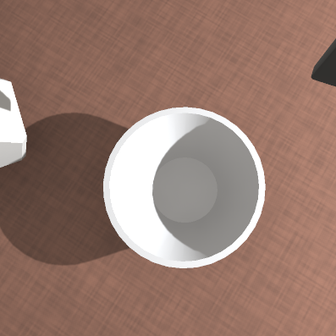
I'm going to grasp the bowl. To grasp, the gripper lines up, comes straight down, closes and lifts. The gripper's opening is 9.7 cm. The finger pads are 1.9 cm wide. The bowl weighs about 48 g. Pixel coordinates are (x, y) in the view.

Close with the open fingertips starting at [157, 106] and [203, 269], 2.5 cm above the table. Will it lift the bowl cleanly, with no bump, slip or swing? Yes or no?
Yes
